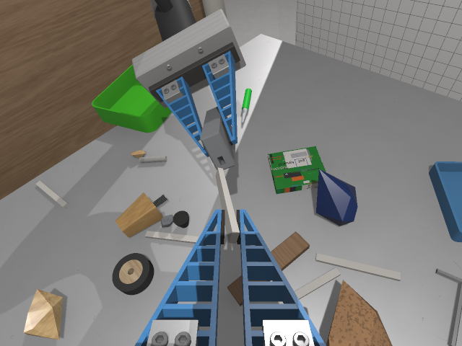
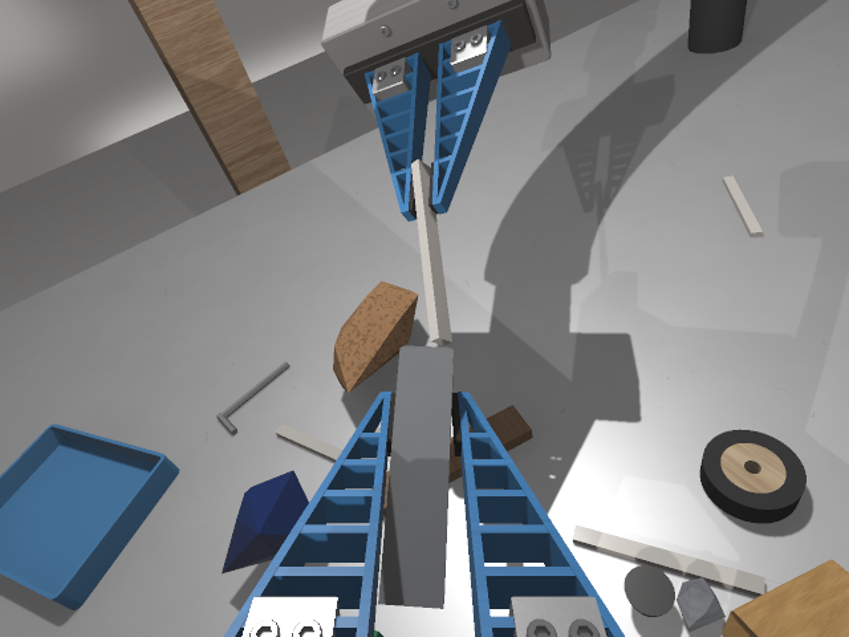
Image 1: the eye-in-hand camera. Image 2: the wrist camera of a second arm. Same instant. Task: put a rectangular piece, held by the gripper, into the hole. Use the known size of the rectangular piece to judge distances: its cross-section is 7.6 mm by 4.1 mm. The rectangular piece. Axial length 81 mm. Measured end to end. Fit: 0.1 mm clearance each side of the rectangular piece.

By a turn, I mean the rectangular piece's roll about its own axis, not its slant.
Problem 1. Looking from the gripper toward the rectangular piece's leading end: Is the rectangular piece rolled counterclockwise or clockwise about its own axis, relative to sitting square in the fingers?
Clockwise

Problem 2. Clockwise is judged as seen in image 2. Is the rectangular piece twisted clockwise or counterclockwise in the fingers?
Counterclockwise

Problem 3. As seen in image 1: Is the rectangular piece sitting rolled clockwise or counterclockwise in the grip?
Clockwise
